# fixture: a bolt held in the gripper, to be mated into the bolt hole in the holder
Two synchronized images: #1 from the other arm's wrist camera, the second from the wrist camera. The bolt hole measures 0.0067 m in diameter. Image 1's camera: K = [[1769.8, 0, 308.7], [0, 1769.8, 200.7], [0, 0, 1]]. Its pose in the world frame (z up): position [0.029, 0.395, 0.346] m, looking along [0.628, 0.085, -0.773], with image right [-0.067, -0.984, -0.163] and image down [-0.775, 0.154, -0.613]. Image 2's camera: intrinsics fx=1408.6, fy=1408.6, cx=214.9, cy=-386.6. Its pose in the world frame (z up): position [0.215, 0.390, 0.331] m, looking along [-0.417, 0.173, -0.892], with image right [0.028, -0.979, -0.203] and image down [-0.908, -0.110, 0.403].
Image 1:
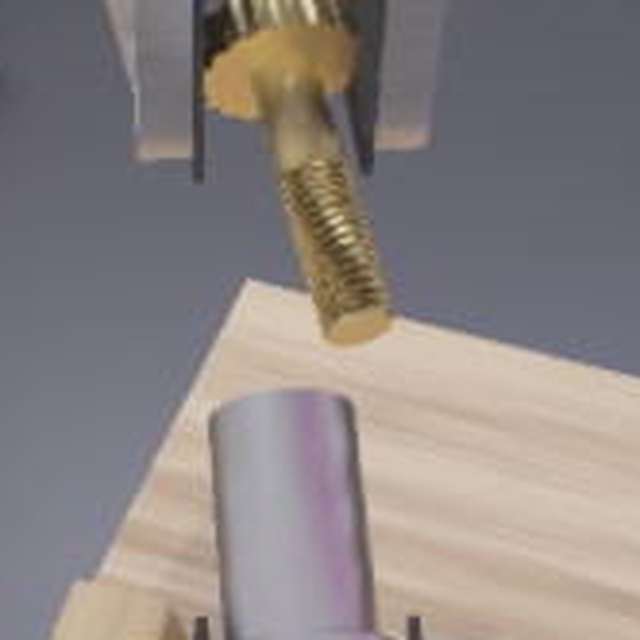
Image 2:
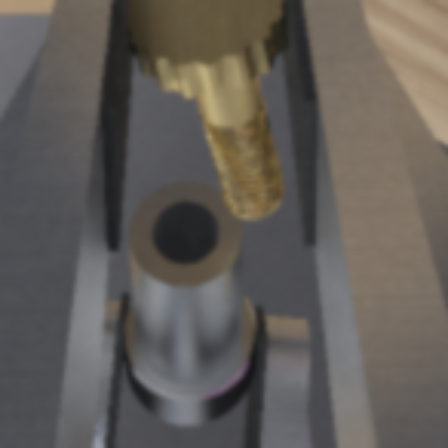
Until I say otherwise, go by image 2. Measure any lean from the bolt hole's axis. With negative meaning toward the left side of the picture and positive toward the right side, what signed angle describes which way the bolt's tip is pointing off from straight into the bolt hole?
+9°
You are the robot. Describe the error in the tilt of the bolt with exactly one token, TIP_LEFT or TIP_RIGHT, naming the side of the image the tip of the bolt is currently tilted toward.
TIP_RIGHT
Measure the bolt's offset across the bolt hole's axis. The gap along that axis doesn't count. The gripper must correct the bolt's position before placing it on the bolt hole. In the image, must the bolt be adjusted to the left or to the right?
To the left
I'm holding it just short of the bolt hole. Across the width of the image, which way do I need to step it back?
To the left.
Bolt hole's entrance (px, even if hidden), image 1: [281, 416]
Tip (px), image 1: [359, 330]
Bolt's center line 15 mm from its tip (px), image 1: [311, 168]
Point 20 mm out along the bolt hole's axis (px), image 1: [259, 187]
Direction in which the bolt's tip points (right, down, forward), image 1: [0.25, 0.85, -0.46]
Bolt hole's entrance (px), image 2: [185, 232]
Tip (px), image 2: [254, 192]
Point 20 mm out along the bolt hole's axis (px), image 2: [181, 106]
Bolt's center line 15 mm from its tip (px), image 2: [229, 95]
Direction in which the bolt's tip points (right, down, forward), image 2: [0.17, 0.81, 0.56]
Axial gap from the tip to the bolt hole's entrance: 7 mm
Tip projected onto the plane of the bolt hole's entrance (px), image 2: [254, 232]
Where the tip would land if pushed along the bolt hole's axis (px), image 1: [369, 410]
